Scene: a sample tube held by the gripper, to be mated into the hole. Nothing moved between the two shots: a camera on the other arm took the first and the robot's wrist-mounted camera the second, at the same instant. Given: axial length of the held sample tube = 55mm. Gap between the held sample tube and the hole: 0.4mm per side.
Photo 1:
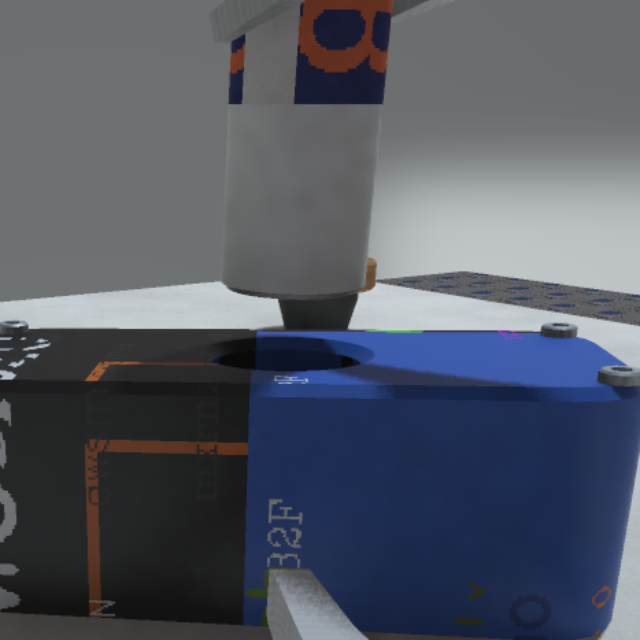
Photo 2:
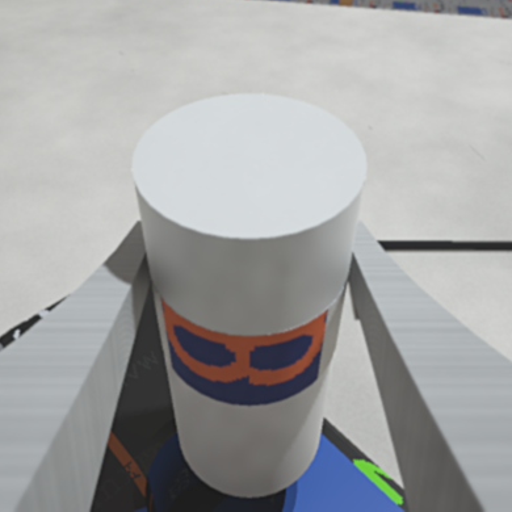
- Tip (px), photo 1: [291, 288]
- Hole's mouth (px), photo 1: [285, 352]
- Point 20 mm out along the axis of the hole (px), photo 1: [291, 221]
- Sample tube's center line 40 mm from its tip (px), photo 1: [311, 11]
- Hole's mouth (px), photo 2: [215, 478]
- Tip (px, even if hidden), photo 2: [249, 425]
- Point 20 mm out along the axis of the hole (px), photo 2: [210, 415]
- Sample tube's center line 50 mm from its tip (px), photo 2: [249, 193]
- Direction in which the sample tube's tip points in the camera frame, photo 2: [0.00, 0.75, 0.66]
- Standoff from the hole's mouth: 9.0 mm
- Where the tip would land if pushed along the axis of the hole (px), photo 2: [249, 452]
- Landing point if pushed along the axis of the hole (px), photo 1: [289, 344]
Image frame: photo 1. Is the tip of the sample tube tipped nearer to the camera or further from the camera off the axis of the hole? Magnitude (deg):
Further, 1.5°
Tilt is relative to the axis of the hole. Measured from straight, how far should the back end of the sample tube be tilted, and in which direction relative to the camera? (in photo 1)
1.5°, away from the camera
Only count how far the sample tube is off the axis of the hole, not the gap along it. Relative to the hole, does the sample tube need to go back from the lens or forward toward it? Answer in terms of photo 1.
Forward toward the lens, 7.1 mm.
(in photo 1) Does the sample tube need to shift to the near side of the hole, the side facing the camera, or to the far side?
near
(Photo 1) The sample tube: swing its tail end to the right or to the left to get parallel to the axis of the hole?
Left
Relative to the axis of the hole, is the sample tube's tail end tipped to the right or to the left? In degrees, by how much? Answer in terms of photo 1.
Right, 1.7°
